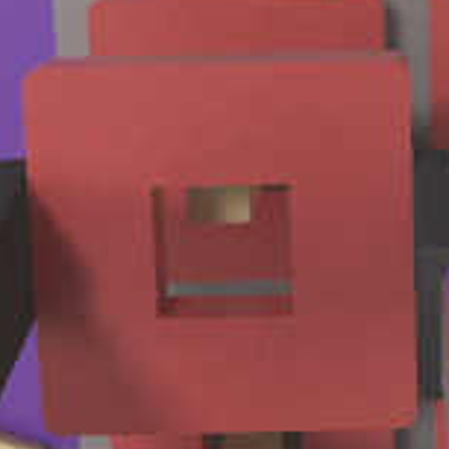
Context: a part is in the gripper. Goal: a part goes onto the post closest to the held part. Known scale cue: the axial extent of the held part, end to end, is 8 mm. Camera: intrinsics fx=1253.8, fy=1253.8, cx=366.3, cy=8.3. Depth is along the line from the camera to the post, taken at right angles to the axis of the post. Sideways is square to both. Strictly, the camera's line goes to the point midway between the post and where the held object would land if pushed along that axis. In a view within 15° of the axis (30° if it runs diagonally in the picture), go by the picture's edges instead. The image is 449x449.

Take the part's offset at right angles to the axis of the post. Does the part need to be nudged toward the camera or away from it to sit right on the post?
Toward it
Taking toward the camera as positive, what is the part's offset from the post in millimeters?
-1.3 mm
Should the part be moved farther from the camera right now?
No
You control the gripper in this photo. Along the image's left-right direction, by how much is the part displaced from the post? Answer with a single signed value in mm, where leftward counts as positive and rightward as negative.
-3.7 mm
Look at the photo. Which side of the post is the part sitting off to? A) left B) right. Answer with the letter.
B
